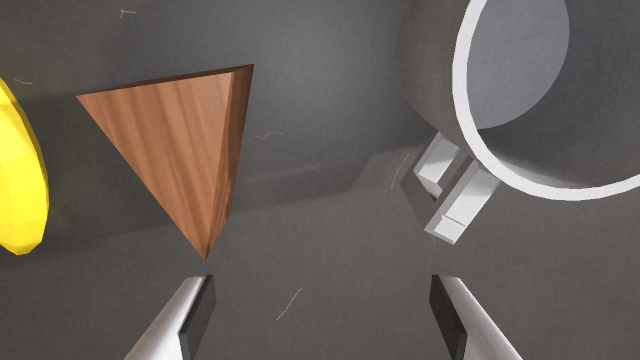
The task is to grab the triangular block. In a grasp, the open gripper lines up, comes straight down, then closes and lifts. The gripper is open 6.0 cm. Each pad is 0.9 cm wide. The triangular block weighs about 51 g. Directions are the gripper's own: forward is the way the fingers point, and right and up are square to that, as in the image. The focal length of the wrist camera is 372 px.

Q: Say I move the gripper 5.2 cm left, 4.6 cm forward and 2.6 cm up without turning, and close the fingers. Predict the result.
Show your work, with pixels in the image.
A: Open fingertips: (100, 150) and (261, 150)
Their height above the table: 4.0 cm
Way in: clear.
The fingers overlap it by 0.5 cm from their tips.
Width at the pads: 3.8 cm
Once gripped, the pads press on it about 20° from head-on.
Weight: about 51 g
Center of mass: (192, 135), 0.2 cm horizontally from the middle of where it's gripped
The pads can hold that.
Answer: It's held firmly, and lifts cleanly.

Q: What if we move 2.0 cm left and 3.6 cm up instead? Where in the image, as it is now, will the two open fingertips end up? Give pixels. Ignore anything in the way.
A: (119, 164) and (364, 163)

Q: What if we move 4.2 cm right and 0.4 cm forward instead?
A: (365, 279) and (574, 279)
